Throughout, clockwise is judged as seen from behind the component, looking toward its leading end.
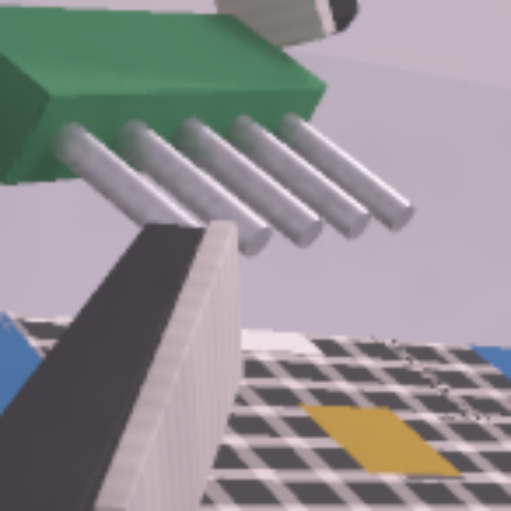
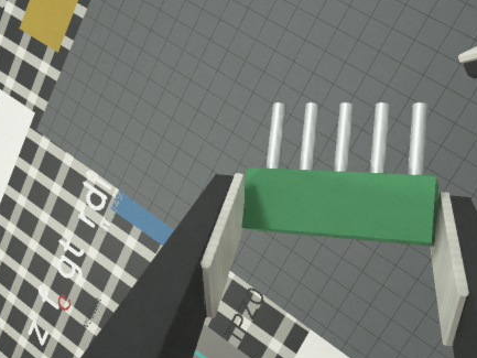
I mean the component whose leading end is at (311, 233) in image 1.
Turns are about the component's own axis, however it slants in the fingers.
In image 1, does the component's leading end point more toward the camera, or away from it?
toward

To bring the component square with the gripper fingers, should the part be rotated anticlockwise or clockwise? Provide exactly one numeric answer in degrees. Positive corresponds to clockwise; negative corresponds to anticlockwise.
+15
